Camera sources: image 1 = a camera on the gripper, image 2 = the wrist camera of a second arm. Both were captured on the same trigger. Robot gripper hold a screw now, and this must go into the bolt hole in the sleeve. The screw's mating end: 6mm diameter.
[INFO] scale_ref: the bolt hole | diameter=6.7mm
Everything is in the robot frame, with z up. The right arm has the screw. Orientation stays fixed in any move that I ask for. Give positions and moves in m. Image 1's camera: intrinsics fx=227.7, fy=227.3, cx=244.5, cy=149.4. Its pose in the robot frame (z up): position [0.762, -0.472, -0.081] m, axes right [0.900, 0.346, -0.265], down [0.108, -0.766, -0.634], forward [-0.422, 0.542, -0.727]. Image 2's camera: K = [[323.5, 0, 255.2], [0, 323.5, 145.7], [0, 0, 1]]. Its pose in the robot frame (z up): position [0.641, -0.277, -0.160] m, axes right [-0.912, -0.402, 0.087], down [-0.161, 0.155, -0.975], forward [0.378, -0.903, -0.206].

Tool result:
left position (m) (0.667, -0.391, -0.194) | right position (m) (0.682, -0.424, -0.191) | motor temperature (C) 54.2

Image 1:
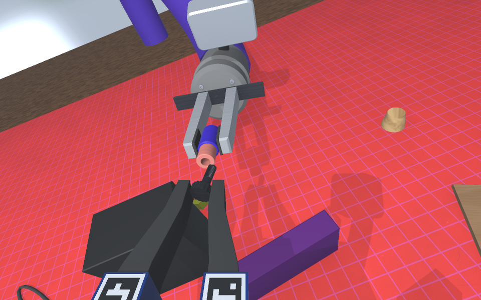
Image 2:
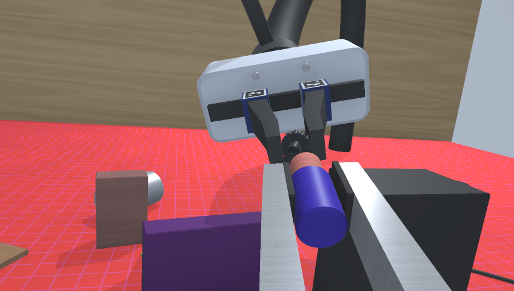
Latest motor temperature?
54.2 C
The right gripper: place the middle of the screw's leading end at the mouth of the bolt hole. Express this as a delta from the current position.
(-0.008, 0.003, 0.000)
